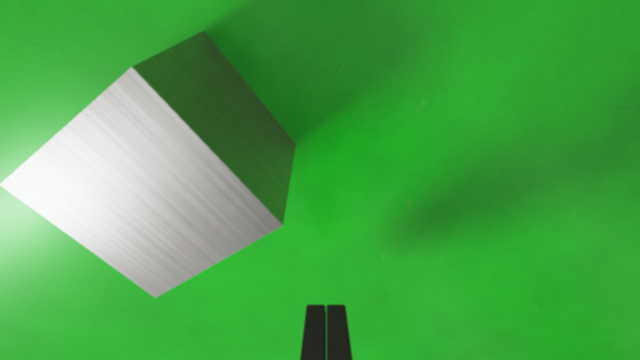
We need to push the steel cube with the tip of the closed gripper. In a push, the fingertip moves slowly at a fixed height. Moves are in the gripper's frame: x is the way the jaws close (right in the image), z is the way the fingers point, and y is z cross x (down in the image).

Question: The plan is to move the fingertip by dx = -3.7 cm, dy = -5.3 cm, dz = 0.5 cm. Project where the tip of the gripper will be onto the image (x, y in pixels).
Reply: [197, 203]

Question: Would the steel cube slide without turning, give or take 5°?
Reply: Yes

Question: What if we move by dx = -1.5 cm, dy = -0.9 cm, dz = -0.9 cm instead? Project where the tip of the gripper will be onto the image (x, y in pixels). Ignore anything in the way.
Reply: [282, 333]

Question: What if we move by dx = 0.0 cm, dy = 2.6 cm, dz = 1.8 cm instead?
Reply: [325, 317]

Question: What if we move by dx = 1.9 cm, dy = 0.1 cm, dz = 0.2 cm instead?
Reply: [375, 320]

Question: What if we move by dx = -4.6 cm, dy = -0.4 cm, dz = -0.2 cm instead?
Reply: [198, 319]

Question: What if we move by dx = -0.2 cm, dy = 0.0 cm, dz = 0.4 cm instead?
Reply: [321, 312]

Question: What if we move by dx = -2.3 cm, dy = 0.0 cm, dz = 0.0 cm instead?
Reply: [262, 322]
